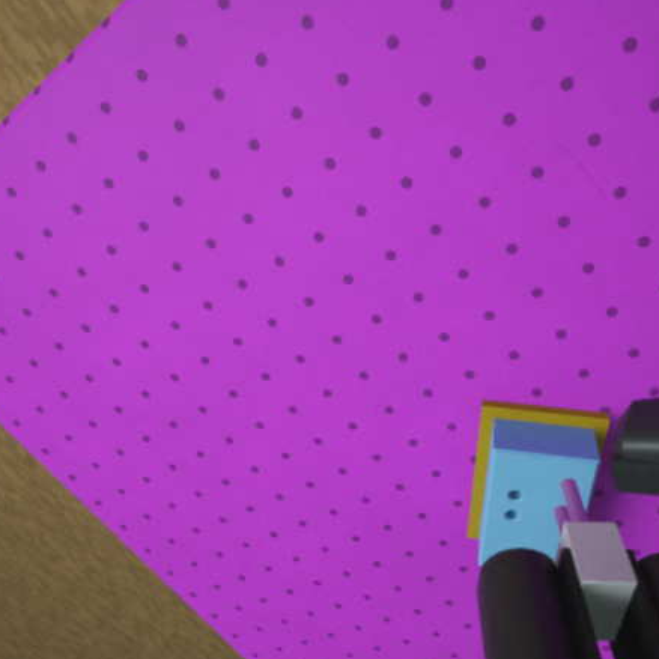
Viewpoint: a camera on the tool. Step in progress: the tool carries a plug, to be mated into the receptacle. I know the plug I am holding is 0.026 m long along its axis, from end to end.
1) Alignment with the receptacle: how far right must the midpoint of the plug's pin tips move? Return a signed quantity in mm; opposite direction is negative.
-12
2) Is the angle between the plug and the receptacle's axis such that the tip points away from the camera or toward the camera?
toward
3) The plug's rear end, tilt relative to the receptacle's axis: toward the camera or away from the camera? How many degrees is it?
away, 5°
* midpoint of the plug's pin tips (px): [564, 497]
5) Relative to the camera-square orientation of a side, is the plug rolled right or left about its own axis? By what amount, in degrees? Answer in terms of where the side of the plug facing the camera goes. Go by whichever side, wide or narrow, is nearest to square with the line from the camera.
right, 21°
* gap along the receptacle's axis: 40 mm
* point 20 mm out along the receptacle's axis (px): [514, 559]
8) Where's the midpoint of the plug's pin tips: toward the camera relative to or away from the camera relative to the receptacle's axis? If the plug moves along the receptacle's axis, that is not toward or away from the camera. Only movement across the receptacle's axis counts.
toward
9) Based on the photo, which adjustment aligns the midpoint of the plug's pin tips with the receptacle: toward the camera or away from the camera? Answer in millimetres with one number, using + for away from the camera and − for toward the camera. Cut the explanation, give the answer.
41
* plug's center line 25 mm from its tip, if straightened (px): [577, 601]
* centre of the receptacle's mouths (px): [513, 506]
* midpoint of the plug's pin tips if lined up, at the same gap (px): [516, 624]
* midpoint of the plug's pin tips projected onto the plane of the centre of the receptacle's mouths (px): [551, 389]
